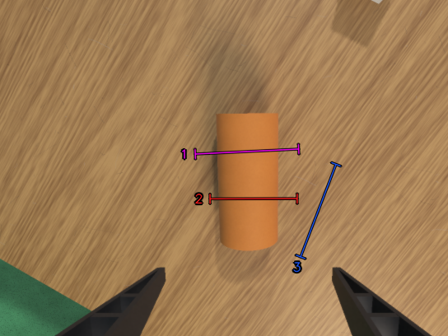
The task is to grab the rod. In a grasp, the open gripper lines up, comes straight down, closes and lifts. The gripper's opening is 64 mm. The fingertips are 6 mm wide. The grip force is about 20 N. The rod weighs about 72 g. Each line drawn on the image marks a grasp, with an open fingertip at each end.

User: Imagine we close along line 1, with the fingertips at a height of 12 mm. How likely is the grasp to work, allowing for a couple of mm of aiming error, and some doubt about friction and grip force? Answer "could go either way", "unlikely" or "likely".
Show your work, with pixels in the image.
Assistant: Open fingertips: [195, 154] and [298, 149]
Way in: clear.
The fingers overlap it by 24 mm from their tips.
Width at the pads: 36 mm
Once gripped, the pads press on it head-on.
Weight: about 72 g
Center of mass: [248, 178], 16 mm horizontally from the middle of where it's gripped
The pads can hold that.
Answer: likely
